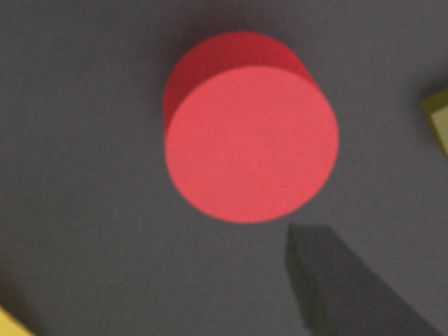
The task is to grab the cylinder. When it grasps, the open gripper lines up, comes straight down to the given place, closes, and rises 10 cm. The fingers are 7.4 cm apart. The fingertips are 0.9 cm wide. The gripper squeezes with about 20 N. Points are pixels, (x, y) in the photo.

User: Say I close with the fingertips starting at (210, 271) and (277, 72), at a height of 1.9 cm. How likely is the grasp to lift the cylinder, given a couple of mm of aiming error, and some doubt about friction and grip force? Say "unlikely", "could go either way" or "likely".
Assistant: unlikely
